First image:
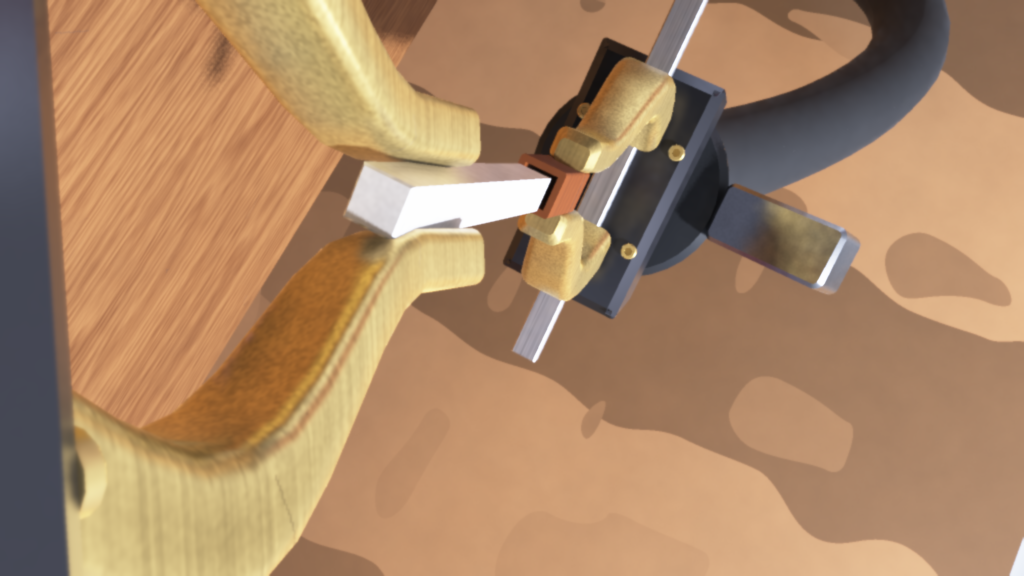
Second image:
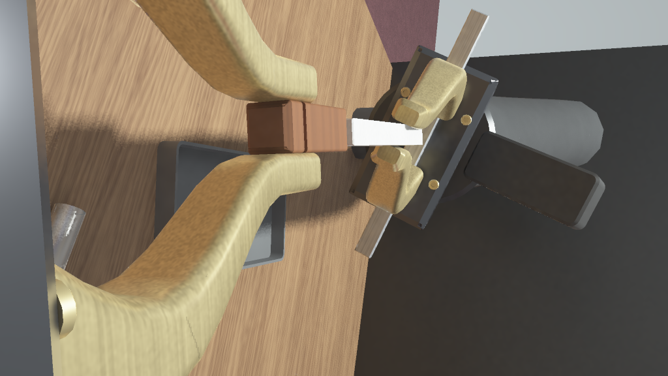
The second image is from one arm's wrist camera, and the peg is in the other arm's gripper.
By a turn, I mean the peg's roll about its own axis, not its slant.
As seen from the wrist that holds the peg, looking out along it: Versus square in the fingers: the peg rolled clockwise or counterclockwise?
clockwise

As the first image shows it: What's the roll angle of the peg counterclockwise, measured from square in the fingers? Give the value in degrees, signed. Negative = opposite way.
-28

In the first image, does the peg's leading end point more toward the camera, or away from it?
away

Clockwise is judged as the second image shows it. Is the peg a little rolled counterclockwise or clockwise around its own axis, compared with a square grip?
counterclockwise
